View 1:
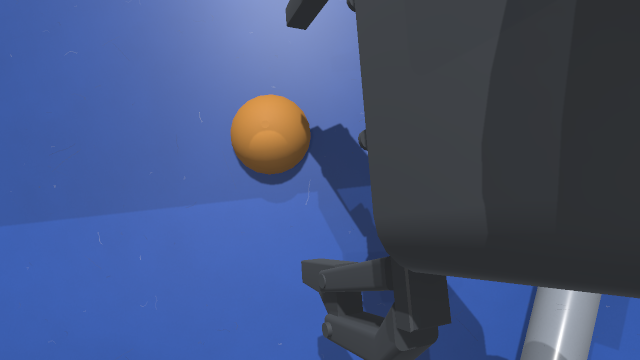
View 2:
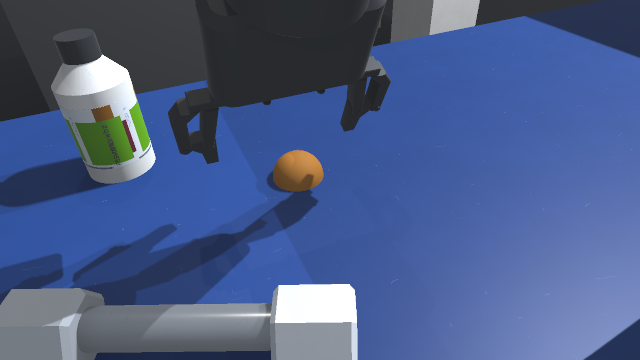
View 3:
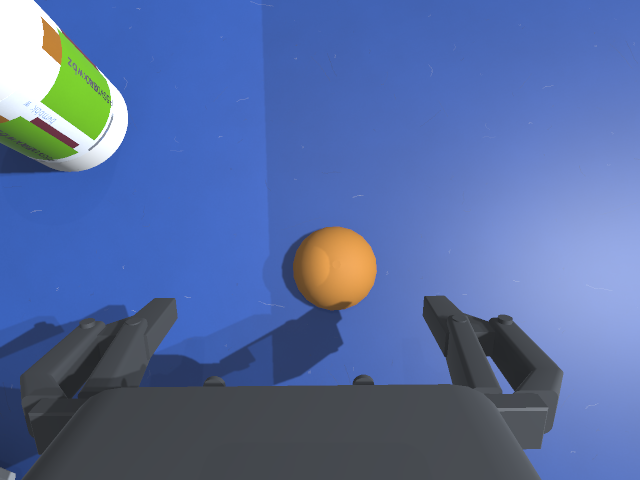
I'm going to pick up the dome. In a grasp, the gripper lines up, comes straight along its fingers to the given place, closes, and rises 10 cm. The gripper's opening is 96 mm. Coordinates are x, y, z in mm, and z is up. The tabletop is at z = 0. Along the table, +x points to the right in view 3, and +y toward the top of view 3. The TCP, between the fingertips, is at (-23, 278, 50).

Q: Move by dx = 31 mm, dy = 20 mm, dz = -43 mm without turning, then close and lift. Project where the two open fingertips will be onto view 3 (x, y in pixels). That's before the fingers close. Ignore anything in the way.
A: (269, 266) and (461, 264)

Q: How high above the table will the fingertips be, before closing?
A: 7 mm

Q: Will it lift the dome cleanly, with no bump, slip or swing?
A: Yes
